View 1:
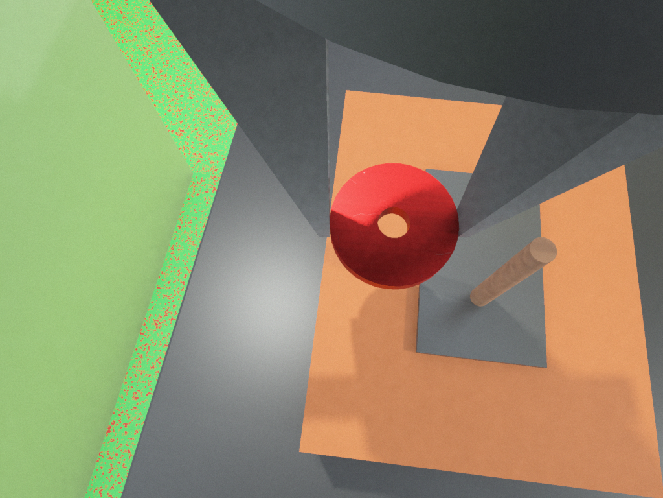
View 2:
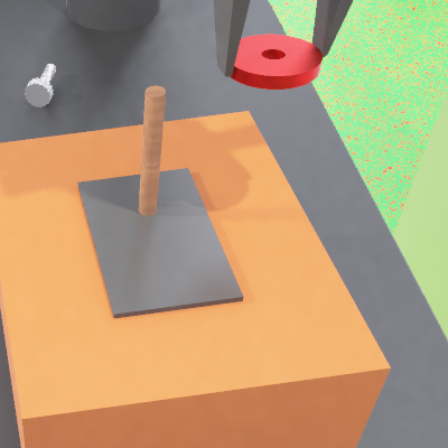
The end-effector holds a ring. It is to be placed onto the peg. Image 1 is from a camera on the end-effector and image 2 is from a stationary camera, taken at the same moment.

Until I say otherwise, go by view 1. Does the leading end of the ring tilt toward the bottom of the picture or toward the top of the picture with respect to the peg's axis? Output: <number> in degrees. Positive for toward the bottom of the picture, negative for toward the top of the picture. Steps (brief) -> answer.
Leading end at (391, 228)
10 mm back along its center line: (395, 217)
If it were straight, that would be at (396, 214)
The difference has a component of 2.9 px toward the bottom of the picture
At about 3.45 px/mm, that's 2.9 / 3.45 = 0.8 mm
Its tail end leans asin(0.8 / 10) = 5° that way, so its leading end points toward the top of the picture
Answer: -5

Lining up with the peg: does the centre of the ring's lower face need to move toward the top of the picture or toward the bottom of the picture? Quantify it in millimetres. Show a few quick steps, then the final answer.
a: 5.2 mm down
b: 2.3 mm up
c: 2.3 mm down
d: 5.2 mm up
Leading end at (391, 228), peg at (543, 249)
Gap along the axis ≈ 3.8 mm
Pushed straight on, it lands at (390, 233)
Its miss has a component of 16.7 px toward the top of the picture
Scale that way ≈ 3.2 px/mm
Offset = 16.7 / 3.2 = 5.2 mm
Answer: a
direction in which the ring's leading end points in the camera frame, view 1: [0.03, 0.26, 0.97]
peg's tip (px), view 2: (155, 91)
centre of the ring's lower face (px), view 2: (271, 68)
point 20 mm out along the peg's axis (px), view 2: (158, 43)
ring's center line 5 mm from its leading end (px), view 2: (273, 55)
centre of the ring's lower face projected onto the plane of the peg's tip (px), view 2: (269, 76)
